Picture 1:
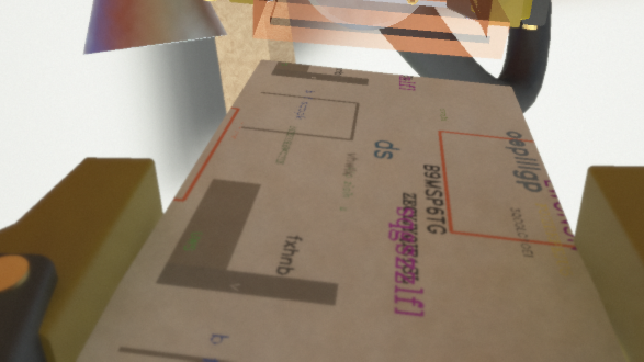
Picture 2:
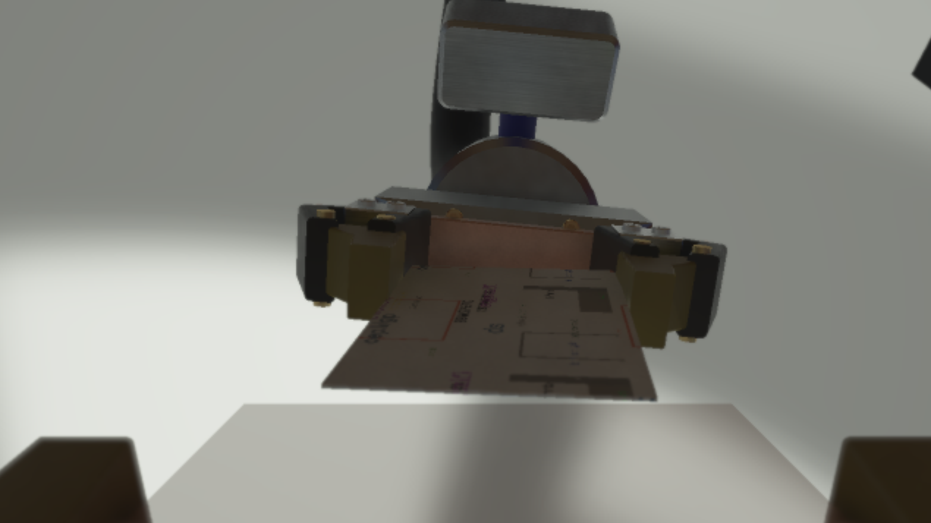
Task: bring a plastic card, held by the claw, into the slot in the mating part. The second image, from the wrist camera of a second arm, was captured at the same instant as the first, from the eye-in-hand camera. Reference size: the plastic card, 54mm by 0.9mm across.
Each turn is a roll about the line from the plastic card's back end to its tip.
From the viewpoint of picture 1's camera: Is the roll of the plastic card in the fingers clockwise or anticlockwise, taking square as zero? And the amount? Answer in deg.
Clockwise, 4.7°
